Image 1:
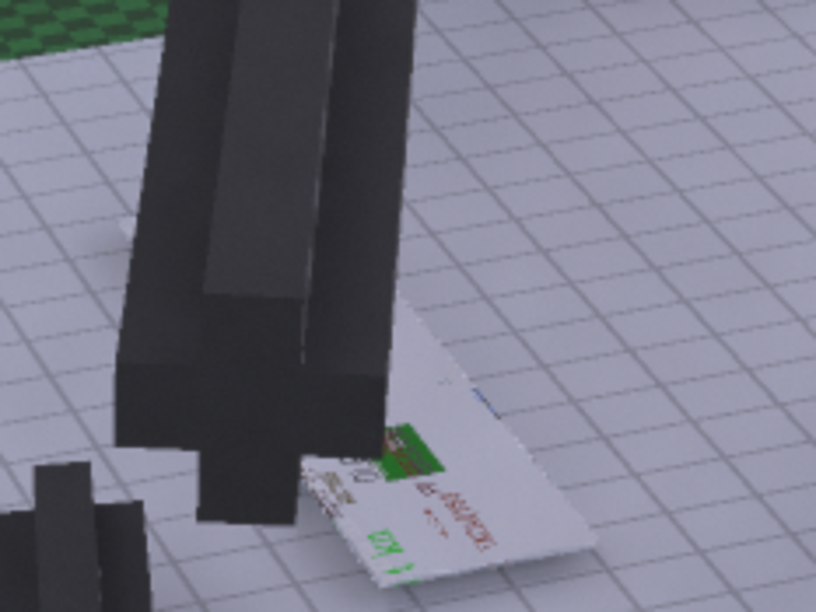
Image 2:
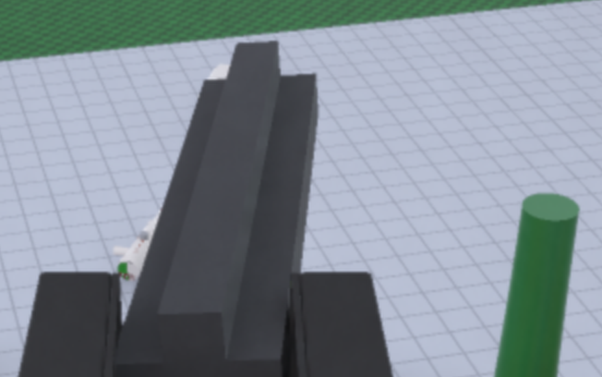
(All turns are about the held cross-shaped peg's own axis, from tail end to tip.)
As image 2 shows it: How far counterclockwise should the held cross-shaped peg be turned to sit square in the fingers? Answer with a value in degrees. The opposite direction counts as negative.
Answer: -5
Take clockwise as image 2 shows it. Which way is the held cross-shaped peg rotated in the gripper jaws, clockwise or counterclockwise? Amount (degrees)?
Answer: Counterclockwise, 5°
